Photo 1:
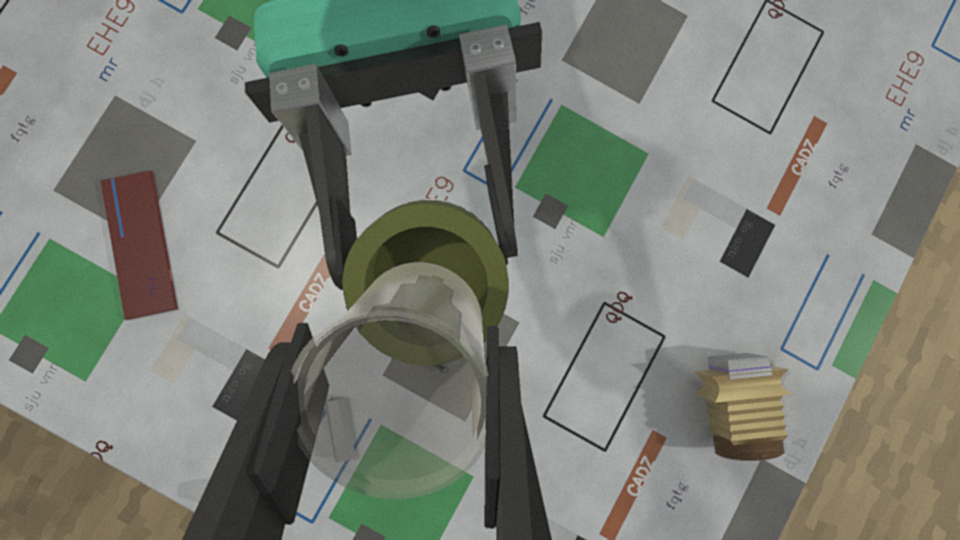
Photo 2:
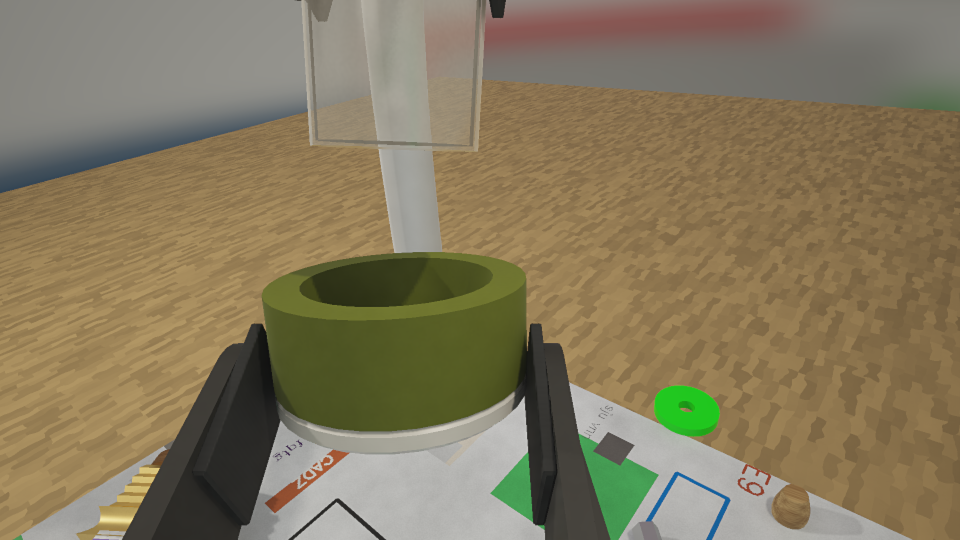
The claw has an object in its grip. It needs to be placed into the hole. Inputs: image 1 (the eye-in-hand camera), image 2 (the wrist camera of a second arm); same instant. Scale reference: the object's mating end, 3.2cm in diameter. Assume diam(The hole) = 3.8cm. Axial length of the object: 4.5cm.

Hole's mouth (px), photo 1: (426, 287)
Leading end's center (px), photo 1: (420, 321)
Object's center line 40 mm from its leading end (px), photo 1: (395, 395)
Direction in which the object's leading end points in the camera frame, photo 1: [0.01, -0.25, 0.97]
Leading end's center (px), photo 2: (396, 148)
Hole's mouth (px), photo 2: (398, 278)
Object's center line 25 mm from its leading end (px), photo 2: (395, 9)
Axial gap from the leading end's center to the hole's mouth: 25.3 mm
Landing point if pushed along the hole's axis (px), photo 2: (404, 274)
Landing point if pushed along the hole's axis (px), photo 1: (426, 296)
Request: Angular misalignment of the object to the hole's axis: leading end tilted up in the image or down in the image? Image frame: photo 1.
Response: Up
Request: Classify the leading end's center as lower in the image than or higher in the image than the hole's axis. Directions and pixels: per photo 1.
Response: Lower
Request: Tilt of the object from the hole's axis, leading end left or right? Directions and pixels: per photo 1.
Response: Right
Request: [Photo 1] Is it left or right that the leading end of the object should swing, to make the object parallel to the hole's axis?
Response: Left
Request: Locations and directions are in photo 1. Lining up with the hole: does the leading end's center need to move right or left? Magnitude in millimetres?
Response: Right, 0.2 mm
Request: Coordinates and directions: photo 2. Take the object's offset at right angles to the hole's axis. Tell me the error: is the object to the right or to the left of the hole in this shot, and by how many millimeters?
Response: To the right, 1.2 millimeters
